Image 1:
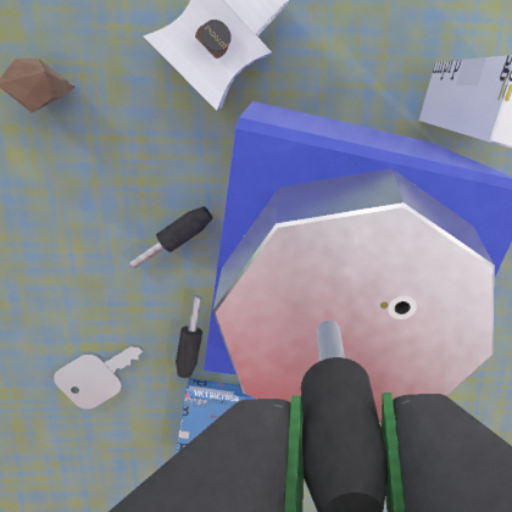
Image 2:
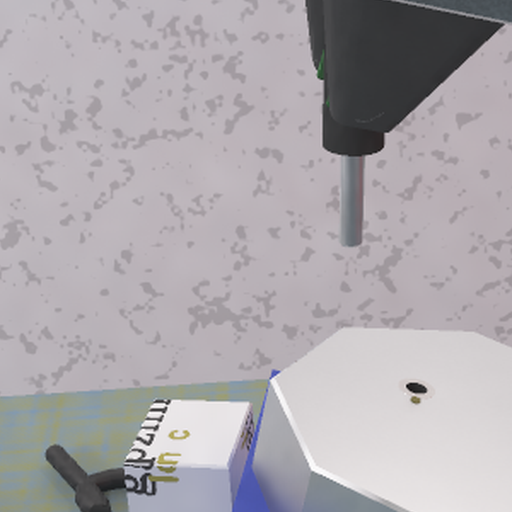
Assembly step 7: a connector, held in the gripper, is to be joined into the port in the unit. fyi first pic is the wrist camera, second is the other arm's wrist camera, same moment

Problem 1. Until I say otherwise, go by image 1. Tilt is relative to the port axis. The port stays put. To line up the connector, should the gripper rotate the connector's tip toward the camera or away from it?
Rotate the tip 10° toward the camera.

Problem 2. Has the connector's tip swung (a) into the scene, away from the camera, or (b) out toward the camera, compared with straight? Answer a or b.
a

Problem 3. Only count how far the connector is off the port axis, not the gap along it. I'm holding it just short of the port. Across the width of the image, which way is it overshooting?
To the left.

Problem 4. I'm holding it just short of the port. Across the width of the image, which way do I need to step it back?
To the right.

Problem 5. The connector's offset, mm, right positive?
-16.0 mm

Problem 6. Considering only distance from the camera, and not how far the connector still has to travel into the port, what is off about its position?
It is too close to the camera

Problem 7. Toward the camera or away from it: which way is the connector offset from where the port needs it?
Toward

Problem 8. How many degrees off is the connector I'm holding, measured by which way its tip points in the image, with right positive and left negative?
-3°
